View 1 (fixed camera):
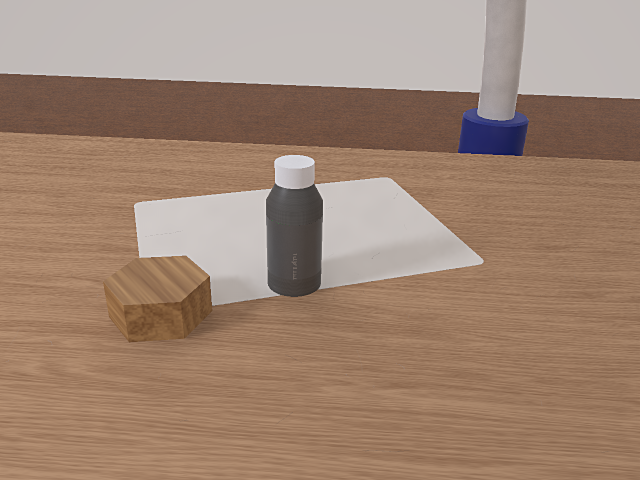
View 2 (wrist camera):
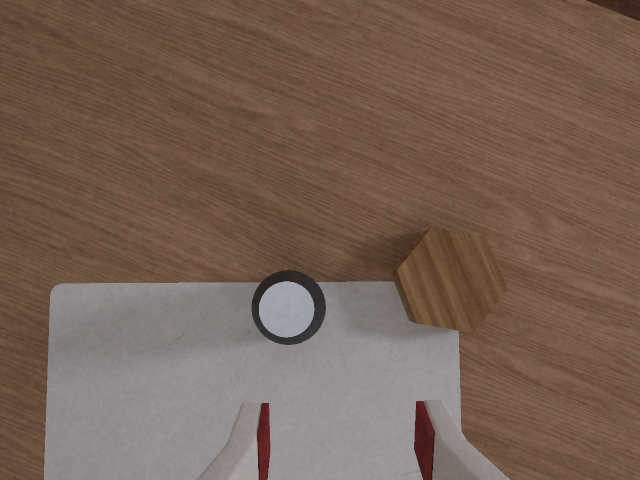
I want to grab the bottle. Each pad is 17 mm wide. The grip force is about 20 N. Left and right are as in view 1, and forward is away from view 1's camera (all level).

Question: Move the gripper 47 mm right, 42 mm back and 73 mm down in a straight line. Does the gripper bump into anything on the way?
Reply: No
